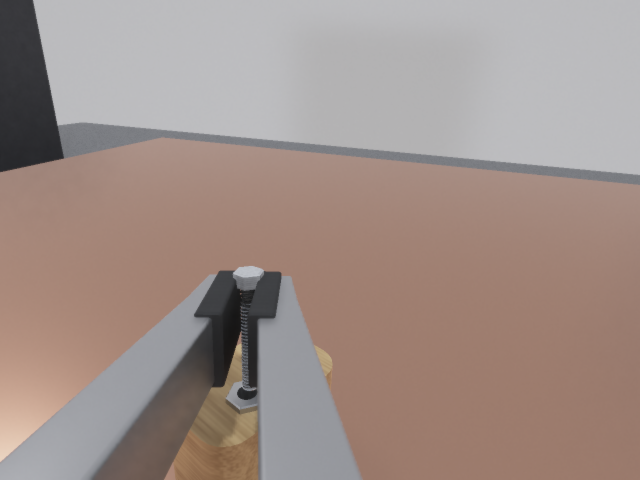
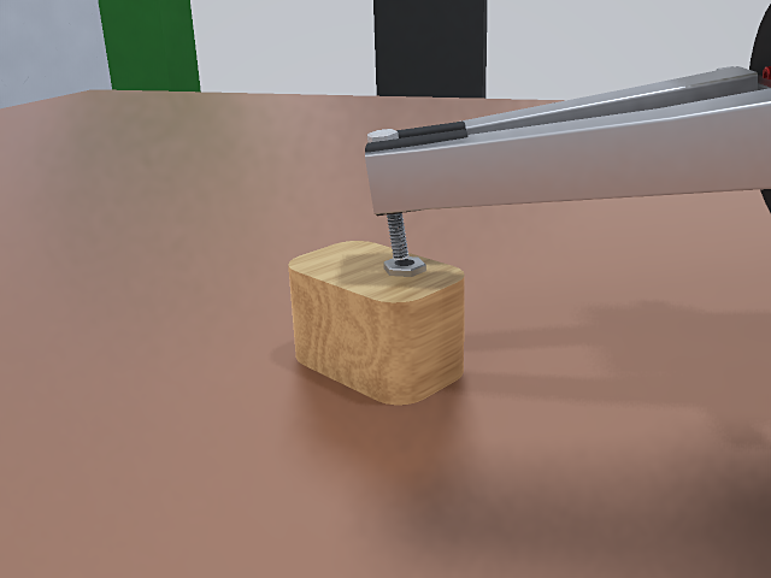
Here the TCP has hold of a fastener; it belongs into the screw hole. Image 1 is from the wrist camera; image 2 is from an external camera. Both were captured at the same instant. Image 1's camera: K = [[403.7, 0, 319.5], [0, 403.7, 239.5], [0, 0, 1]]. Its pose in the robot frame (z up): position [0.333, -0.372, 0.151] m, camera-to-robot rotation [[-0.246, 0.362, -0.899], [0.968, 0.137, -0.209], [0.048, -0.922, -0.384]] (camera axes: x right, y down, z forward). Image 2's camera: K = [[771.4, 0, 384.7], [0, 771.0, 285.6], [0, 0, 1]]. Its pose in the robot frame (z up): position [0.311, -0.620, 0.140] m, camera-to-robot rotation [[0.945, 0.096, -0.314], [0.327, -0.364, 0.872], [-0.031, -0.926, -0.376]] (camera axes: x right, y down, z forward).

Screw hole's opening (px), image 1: (247, 392)
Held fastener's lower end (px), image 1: (250, 386)
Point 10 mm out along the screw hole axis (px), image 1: (246, 366)
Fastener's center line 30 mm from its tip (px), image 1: (248, 296)
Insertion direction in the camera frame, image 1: [-0.05, 0.92, 0.38]
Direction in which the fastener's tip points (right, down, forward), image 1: [-0.04, 0.96, 0.27]
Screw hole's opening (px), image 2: (404, 262)
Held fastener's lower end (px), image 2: (401, 257)
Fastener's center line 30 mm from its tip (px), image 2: (386, 160)
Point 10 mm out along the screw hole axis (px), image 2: (403, 230)
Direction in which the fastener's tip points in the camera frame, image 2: [0.15, 0.92, 0.37]
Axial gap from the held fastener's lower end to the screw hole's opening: 1.3 mm
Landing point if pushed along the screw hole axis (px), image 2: (401, 261)
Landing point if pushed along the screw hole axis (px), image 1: (250, 389)
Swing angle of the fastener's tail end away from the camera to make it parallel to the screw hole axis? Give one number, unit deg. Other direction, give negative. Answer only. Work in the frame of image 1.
-7
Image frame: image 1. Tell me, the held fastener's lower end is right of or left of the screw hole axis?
Right
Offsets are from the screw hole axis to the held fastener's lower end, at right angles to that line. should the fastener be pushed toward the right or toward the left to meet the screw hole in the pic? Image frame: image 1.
toward the left
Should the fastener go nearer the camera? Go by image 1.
Yes
